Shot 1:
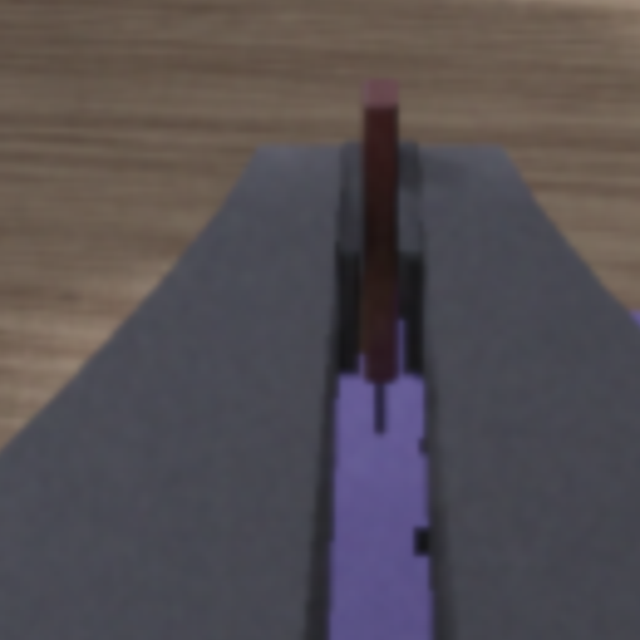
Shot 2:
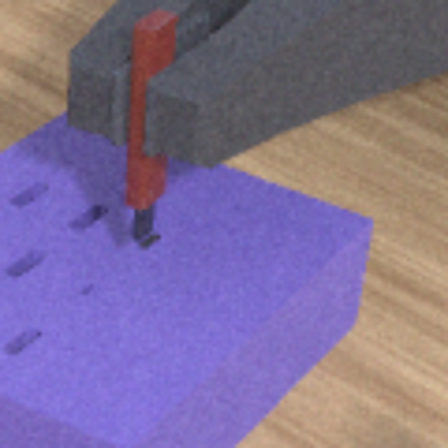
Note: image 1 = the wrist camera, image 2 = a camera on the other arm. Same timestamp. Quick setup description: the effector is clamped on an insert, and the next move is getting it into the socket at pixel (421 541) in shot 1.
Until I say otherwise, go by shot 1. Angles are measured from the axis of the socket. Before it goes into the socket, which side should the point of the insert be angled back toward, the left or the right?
It should be angled back toward the right.
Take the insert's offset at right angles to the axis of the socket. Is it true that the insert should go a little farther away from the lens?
No
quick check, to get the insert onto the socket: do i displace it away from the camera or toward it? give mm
toward the camera, 8.4 mm
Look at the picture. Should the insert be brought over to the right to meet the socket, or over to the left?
right
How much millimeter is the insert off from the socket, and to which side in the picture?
3.0 mm to the left
